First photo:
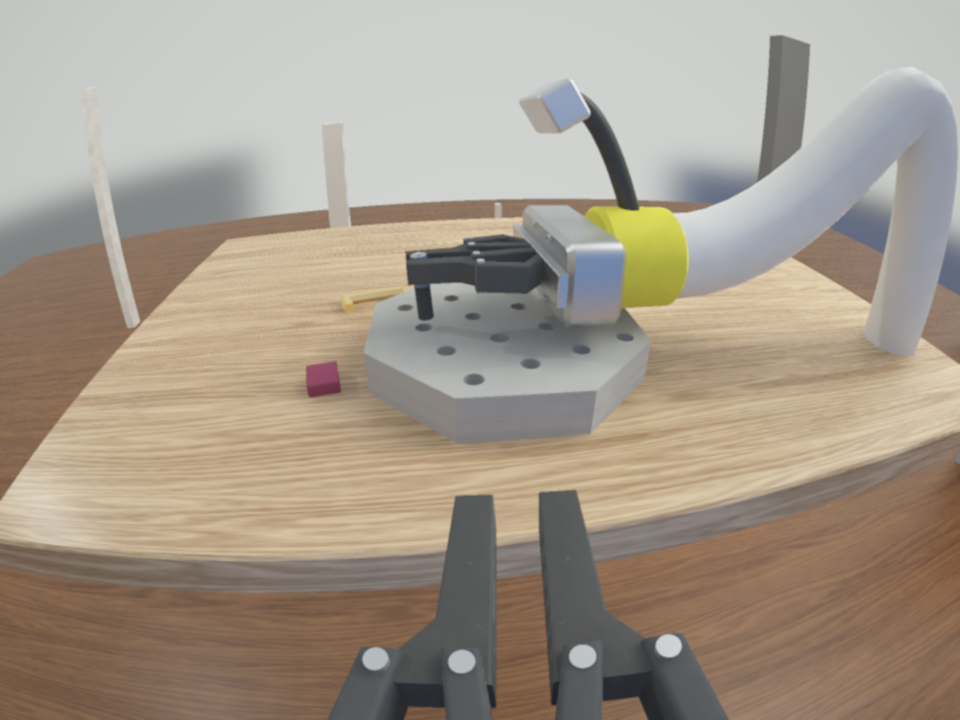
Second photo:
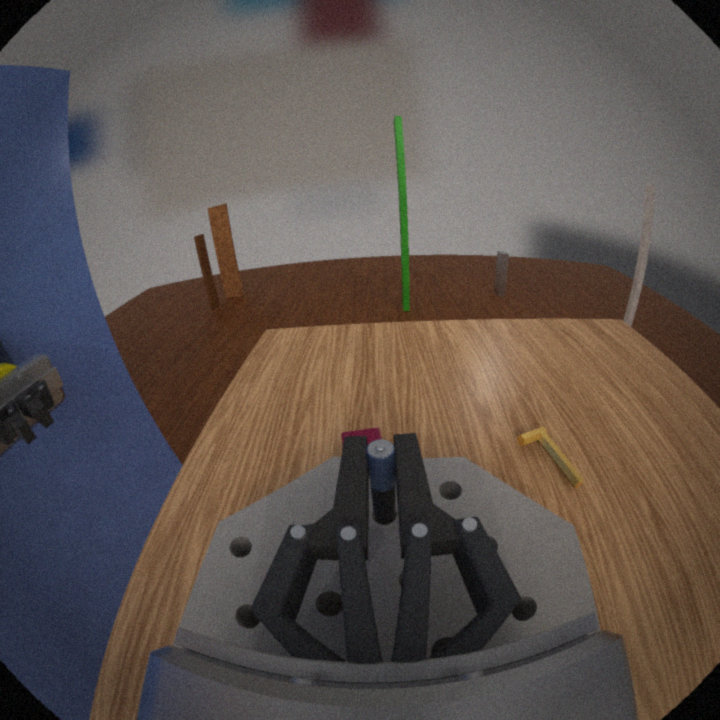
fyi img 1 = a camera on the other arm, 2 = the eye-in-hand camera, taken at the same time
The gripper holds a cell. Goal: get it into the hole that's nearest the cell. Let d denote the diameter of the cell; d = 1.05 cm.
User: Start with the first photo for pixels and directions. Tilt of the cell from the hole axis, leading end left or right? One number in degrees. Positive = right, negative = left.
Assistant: +4
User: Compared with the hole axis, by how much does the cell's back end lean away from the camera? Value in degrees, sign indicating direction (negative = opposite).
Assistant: -1
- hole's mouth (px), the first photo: (423, 327)
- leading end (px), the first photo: (426, 317)
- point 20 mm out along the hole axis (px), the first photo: (422, 299)
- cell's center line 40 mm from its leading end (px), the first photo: (419, 260)
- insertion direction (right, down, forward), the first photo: [0.00, 0.87, 0.49]
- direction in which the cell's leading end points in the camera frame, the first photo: [0.07, 0.86, 0.51]
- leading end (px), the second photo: (384, 511)
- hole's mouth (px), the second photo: (384, 514)
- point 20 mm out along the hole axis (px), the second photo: (383, 494)
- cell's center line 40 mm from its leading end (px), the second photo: (381, 455)
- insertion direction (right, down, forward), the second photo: [0.07, 0.85, 0.52]
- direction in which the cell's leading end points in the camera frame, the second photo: [0.09, 0.89, 0.46]
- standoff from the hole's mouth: 7 mm
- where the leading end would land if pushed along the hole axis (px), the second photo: (384, 517)
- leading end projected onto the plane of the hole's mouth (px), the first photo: (426, 327)
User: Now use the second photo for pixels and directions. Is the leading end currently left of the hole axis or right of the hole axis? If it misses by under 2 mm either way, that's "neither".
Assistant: neither
